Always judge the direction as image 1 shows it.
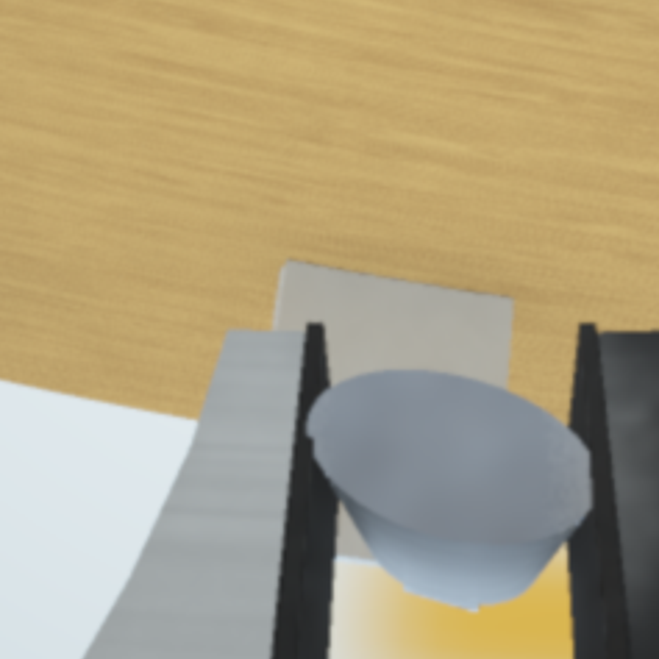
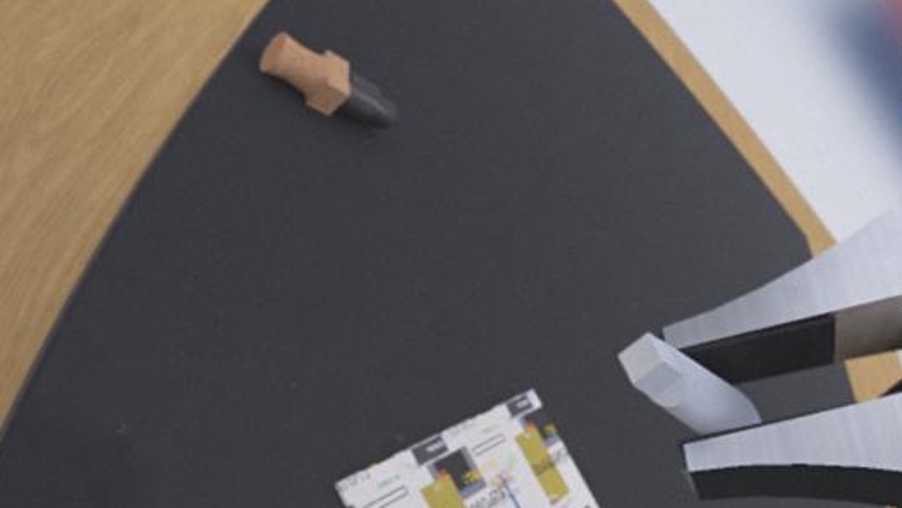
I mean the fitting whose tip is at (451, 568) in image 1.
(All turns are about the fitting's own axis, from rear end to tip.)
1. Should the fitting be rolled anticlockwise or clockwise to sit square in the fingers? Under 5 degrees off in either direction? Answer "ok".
anticlockwise
